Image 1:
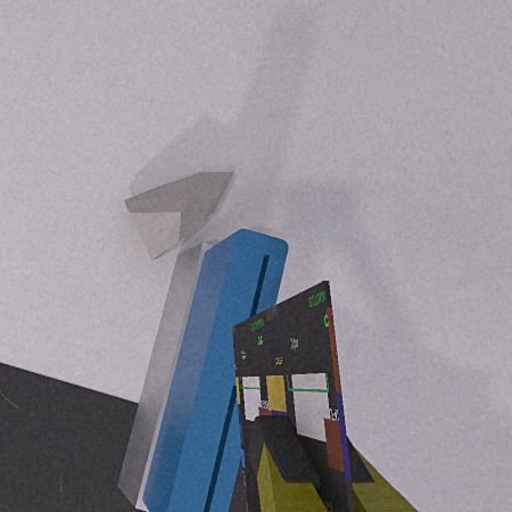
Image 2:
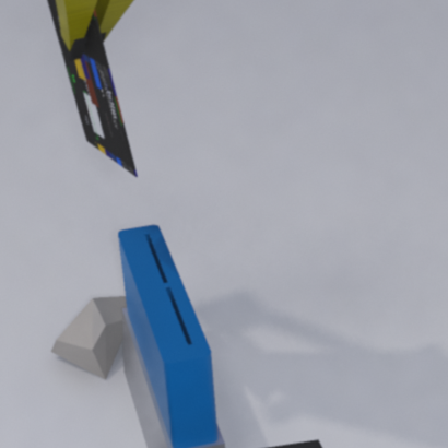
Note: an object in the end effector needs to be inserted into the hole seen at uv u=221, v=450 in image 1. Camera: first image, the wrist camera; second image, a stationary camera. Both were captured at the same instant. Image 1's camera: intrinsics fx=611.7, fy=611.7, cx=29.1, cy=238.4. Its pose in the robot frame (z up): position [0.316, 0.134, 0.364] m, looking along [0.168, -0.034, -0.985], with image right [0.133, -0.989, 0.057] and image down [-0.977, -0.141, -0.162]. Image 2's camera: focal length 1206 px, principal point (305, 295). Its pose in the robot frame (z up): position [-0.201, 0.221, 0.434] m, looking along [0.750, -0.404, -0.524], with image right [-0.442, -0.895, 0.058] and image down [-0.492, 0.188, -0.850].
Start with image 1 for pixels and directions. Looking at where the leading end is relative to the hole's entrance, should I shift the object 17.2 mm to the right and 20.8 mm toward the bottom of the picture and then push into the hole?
Not yet. Tilt the object's back end 7° to the right and 2° toward the bottom of the picture, pivoting on its leading end. Turn it 17° clockwise, as seen from its back end. Then make that move, and guide it straight in.
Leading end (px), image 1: (240, 420)
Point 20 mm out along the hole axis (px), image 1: (235, 458)
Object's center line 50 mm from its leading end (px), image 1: (285, 433)
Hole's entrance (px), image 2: (178, 314)
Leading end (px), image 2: (111, 158)
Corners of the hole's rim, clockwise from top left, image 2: (165, 287), (169, 286), (192, 343), (188, 344)
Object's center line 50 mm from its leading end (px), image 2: (85, 61)
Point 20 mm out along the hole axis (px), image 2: (175, 281)
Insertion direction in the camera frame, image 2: [0.02, 0.84, 0.55]
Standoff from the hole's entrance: 85.0 mm
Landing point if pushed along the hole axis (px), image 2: (129, 307)
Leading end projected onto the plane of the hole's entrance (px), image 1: (177, 399)
